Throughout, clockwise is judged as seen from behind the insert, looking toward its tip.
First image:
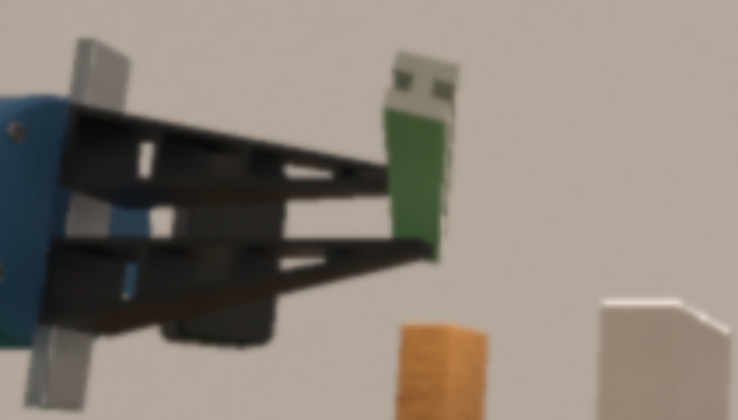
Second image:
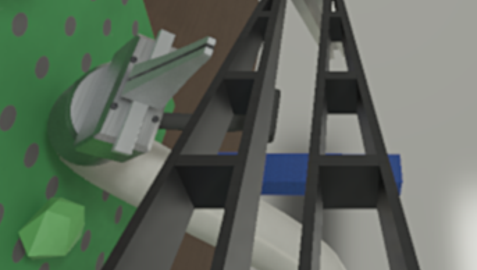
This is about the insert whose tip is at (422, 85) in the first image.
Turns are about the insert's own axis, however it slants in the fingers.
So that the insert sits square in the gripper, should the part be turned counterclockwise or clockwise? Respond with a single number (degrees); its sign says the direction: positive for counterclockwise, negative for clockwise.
-8.8
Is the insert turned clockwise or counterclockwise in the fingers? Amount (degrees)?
8.8 degrees counterclockwise
